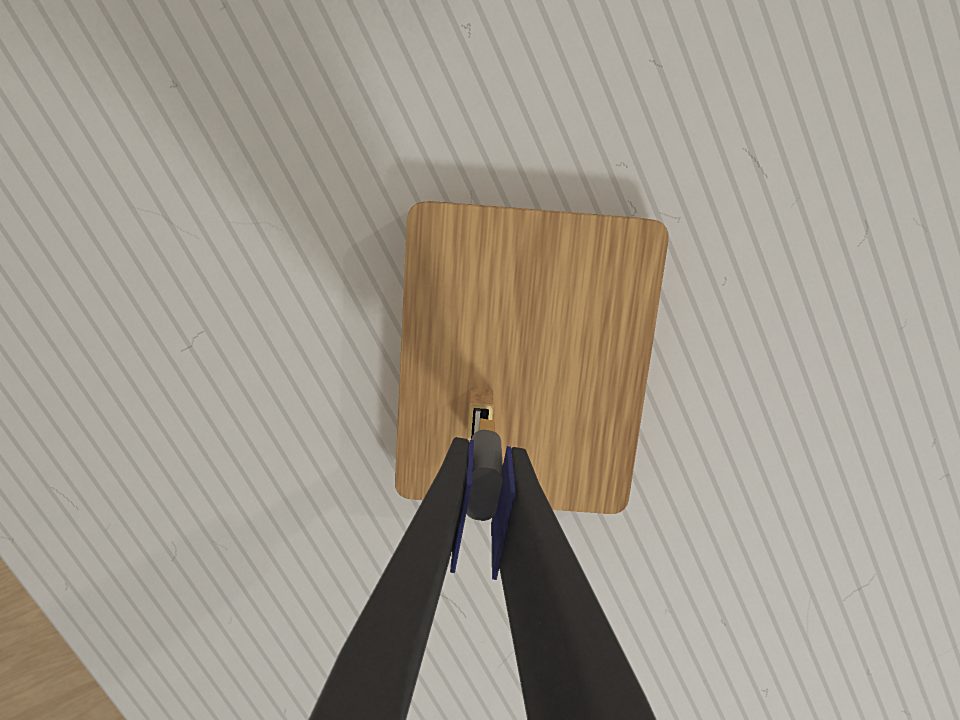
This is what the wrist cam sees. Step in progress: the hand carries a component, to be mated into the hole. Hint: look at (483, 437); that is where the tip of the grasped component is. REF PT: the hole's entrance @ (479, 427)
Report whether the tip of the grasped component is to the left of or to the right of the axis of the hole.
right
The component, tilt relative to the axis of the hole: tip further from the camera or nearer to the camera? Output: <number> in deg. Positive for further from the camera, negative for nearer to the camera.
0
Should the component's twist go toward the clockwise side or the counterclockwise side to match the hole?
counterclockwise
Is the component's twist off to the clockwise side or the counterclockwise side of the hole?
clockwise
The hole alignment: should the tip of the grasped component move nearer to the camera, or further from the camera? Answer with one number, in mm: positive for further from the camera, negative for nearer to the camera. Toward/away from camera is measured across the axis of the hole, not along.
-1.4
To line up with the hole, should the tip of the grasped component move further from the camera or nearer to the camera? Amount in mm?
1.4 mm nearer
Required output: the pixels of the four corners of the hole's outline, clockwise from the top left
(473, 407), (489, 408), (486, 446), (470, 445)
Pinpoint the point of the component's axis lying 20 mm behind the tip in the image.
(483, 466)
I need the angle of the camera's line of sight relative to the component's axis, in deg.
22
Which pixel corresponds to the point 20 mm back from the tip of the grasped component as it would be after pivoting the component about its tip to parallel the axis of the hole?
(483, 466)
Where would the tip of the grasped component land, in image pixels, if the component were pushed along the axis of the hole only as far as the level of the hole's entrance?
(483, 431)
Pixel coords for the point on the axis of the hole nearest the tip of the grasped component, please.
(479, 433)
